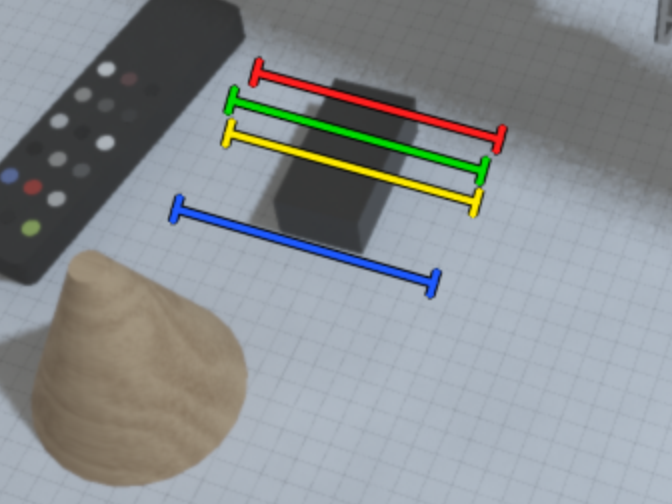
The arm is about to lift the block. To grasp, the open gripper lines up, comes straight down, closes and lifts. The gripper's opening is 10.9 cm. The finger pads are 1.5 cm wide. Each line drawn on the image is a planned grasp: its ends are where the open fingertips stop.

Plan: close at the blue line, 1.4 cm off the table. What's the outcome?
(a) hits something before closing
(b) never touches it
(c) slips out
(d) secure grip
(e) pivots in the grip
b
